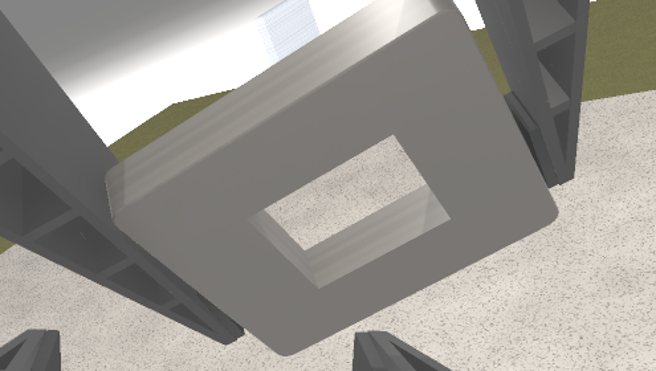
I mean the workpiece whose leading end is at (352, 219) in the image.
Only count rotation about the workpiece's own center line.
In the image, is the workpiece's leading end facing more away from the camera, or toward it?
toward

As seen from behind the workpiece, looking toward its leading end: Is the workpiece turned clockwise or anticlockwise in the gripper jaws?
clockwise
